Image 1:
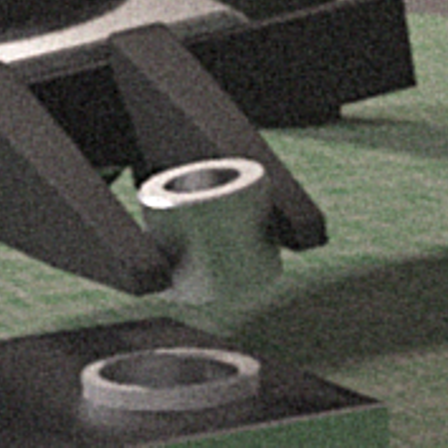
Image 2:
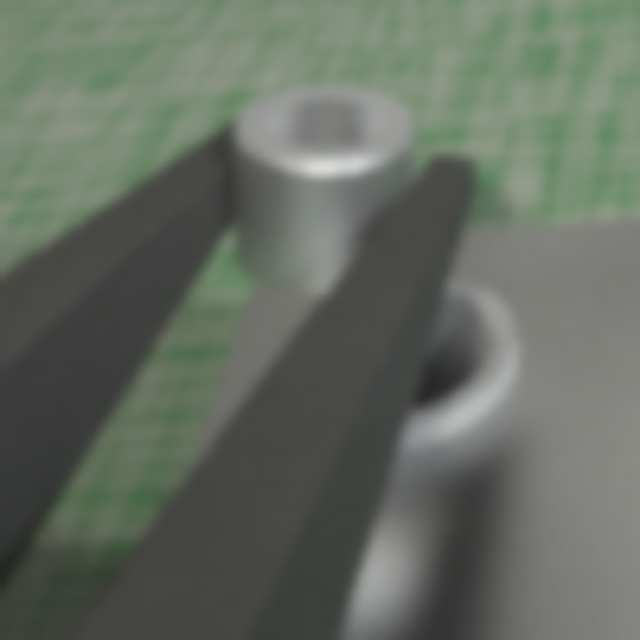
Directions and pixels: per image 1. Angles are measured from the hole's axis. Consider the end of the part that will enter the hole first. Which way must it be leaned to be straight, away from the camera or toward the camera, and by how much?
Toward the camera, 7.8°
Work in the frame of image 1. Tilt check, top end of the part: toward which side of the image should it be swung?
Right
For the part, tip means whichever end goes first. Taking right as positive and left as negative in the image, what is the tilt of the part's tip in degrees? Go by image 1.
8.1°
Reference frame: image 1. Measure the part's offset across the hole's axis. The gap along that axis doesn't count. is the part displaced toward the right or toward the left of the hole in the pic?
toward the right
